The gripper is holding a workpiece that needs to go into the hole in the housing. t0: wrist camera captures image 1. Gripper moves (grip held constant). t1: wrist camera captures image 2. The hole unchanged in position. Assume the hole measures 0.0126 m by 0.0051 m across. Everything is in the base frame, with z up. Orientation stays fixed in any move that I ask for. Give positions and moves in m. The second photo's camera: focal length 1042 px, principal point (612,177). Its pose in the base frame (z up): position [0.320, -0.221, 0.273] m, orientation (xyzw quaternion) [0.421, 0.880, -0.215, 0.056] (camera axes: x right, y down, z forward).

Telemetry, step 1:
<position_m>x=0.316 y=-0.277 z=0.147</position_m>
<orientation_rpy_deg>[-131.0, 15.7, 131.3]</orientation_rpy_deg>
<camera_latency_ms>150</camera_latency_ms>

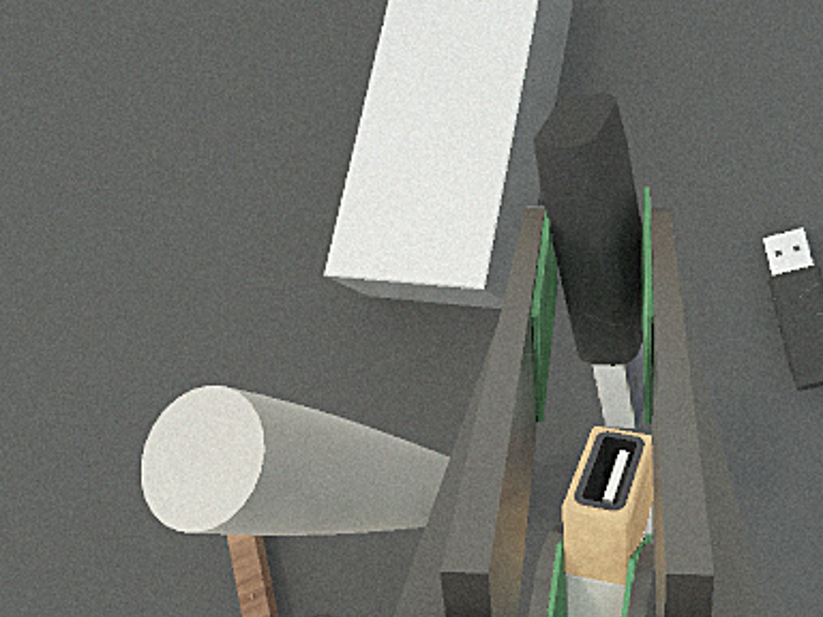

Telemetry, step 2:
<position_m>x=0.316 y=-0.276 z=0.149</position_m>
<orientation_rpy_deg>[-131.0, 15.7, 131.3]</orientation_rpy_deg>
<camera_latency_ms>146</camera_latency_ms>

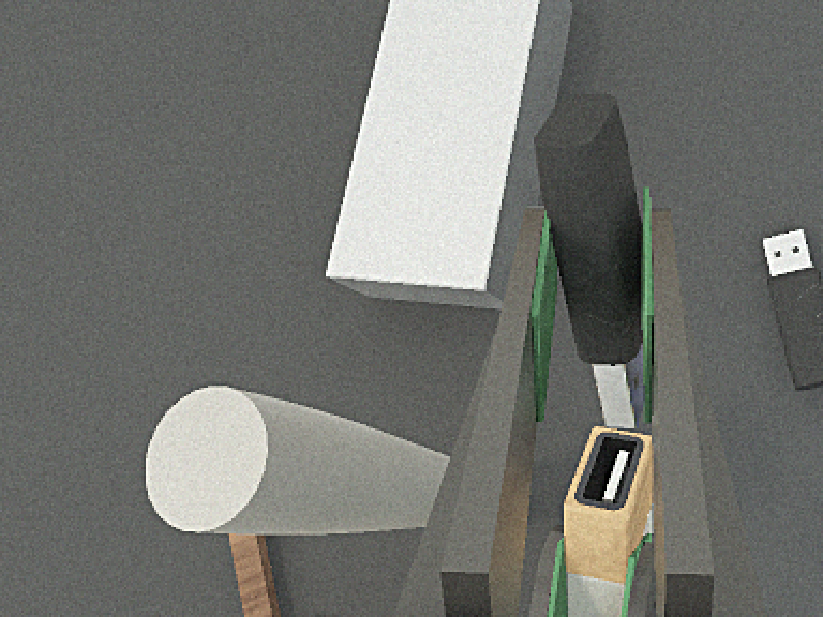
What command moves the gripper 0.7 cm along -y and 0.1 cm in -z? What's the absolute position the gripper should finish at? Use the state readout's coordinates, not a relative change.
x=0.316 y=-0.283 z=0.148

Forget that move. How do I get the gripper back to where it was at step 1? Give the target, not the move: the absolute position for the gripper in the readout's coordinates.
x=0.316 y=-0.277 z=0.147
